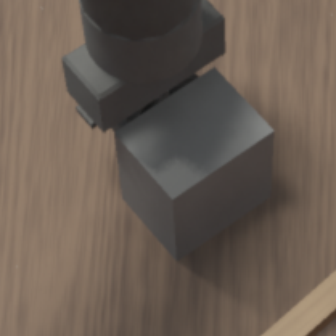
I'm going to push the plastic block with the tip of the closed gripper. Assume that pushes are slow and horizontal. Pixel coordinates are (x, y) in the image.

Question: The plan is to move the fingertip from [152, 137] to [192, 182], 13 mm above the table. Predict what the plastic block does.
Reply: It slides along with almost no turn.
